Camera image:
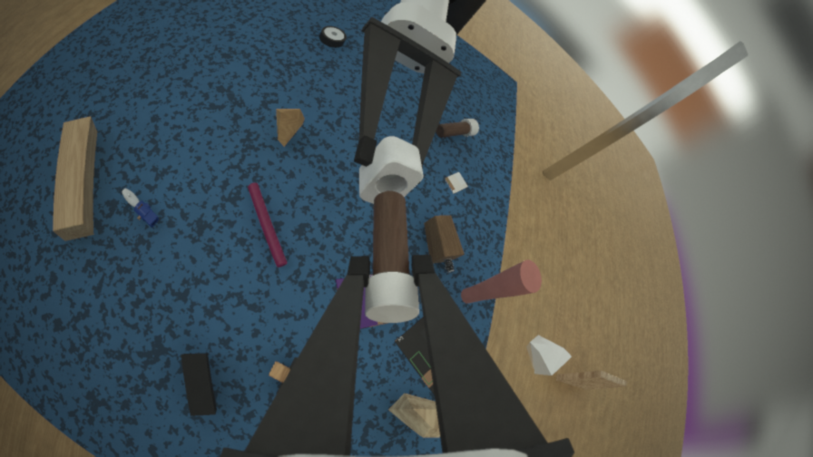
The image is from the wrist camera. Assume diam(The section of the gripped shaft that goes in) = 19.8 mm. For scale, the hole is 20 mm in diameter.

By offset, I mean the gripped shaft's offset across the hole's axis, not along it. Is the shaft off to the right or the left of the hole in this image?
The left
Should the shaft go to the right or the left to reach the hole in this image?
The right
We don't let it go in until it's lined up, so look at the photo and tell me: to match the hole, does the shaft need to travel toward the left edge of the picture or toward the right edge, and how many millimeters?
Toward the right edge, 2 mm
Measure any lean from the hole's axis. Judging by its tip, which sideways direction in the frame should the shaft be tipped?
Left
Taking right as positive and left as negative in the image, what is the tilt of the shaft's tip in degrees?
3°
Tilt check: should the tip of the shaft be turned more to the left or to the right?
left
